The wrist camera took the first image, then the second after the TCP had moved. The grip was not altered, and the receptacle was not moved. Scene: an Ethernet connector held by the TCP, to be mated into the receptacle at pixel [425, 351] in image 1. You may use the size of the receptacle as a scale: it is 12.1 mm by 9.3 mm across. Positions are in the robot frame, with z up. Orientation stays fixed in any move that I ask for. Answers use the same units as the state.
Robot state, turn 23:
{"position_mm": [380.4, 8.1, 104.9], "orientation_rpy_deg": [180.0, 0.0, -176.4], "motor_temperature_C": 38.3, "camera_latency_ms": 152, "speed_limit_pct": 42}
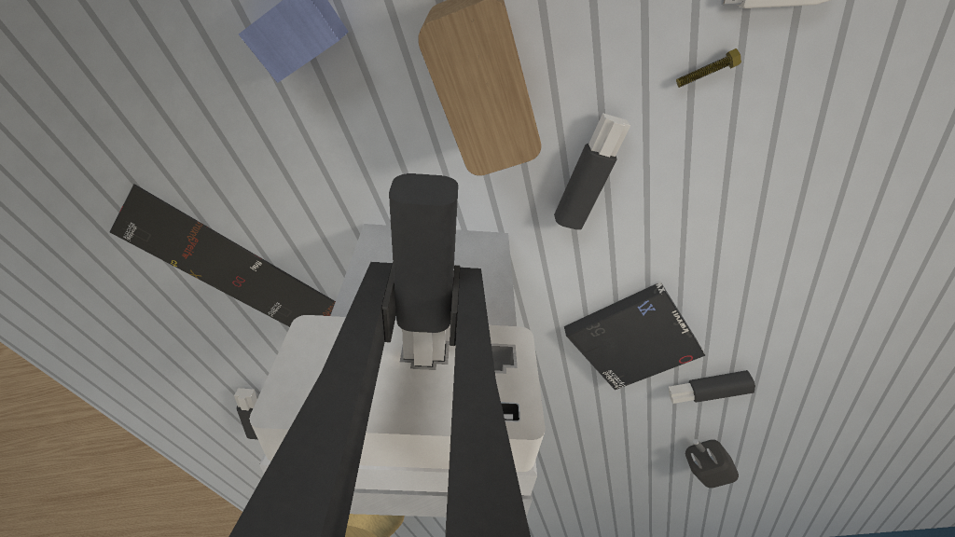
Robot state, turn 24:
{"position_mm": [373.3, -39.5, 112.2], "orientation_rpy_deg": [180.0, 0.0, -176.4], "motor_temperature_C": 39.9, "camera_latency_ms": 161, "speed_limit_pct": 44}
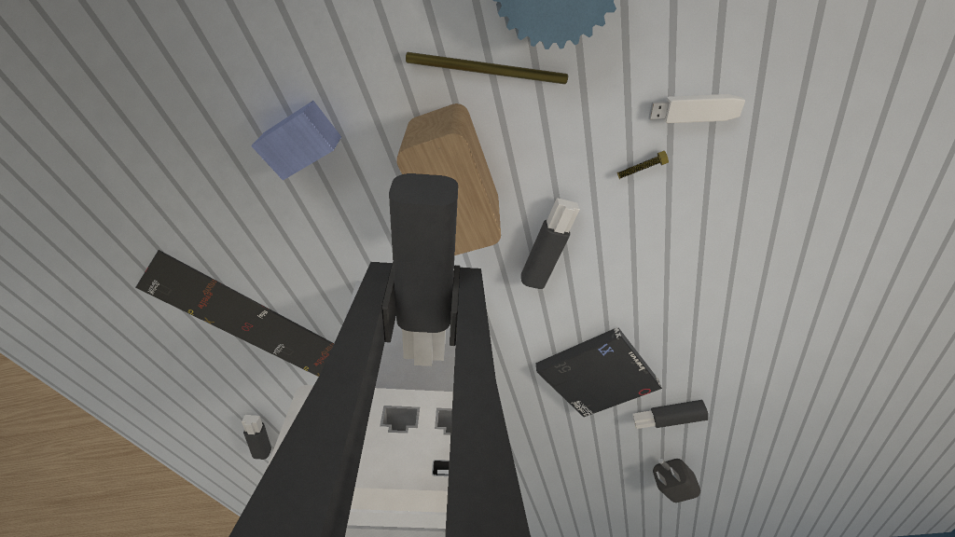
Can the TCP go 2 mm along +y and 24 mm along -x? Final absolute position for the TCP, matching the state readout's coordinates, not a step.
[349.3, -37.5, 112.2]
